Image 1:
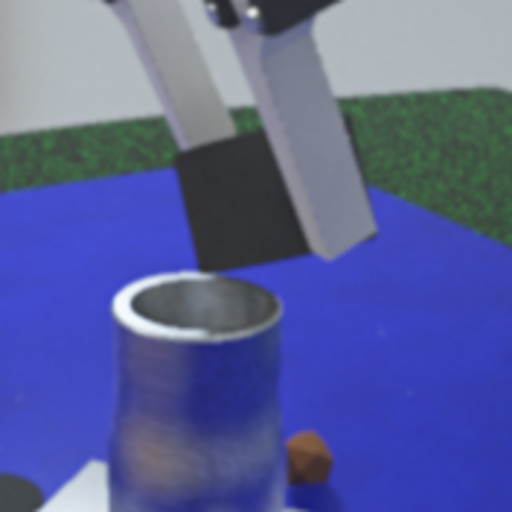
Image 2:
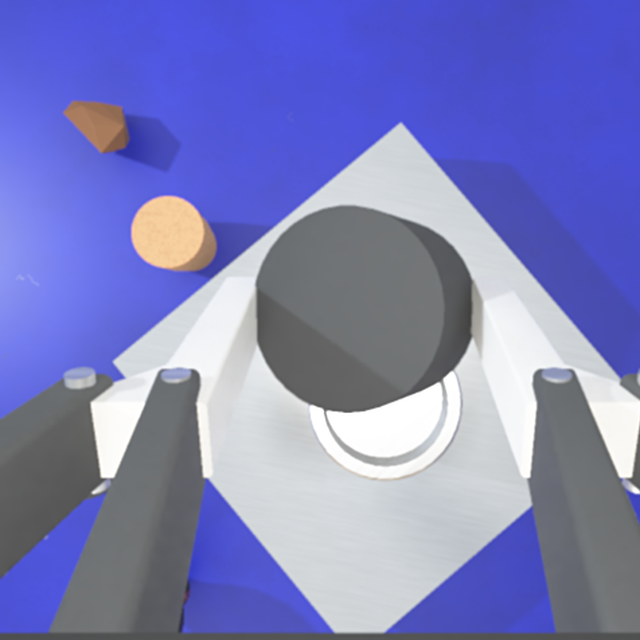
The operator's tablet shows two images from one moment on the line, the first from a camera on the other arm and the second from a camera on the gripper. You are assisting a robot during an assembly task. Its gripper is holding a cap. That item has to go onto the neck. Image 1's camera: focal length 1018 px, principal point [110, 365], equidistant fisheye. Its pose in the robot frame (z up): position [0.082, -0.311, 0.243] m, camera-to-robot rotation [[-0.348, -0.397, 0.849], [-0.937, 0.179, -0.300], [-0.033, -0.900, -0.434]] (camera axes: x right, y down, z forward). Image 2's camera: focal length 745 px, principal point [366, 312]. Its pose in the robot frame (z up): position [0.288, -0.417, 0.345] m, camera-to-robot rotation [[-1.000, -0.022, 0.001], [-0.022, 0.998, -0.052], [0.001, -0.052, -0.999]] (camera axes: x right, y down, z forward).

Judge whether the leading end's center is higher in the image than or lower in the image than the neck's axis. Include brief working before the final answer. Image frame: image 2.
Leading end at [389, 308], neck at [385, 403]
Gap along the axis ≈ 8.3 mm
Pushed straight on, it lands at [388, 310]
Its miss has a component of 92.8 px toward the top of the picture
Scale that way ≈ 3.88 px/mm
Offset = 92.8 / 3.88 = 23.9 mm
Final answer: higher

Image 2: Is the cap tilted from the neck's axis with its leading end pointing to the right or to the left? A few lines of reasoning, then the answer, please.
Leading end at [389, 308]
20 mm back along its center line: [359, 309]
If it were straight, that would be at [392, 303]
The difference has a component of 33.2 px to the left
At about 4.5 px/mm, that's 33.2 / 4.5 = 7.4 mm
Its tail end leans asin(7.4 / 20) = 22° that way, so its leading end points to the right
Final answer: right

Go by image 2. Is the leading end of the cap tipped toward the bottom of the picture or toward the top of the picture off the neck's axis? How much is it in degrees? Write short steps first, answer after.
Leading end at [389, 308]
20 mm back along its center line: [359, 309]
If it were straight, that would be at [392, 303]
The difference has a component of 5.6 px toward the bottom of the picture
At about 4.5 px/mm, that's 5.6 / 4.5 = 1.2 mm
Its tail end leans asin(1.2 / 20) = 3° that way, so its leading end points toward the top of the picture
Final answer: up, 3°

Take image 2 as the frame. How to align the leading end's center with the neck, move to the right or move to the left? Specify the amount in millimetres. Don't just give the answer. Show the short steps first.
Leading end at [389, 308], neck at [385, 403]
Gap along the axis ≈ 8.3 mm
Pushed straight on, it lands at [388, 310]
Its miss has a component of 3.4 px to the right
Scale that way ≈ 3.87 px/mm
Offset = 3.4 / 3.87 = 0.9 mm
Final answer: left, 0.9 mm

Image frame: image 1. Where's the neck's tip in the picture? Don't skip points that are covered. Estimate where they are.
[197, 302]

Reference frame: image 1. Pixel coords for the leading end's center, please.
[288, 255]

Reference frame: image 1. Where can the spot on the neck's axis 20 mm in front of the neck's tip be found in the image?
[197, 220]

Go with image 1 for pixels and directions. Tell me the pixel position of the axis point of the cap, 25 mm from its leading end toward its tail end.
[265, 152]

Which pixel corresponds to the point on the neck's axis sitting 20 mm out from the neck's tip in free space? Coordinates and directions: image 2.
[387, 409]

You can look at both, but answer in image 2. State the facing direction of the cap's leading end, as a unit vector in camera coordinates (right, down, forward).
[0.37, -0.01, 0.93]

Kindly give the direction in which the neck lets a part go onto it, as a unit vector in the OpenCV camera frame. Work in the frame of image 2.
[0.00, 0.05, 1.00]

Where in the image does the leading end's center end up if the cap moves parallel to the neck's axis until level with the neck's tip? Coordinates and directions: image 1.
[287, 287]
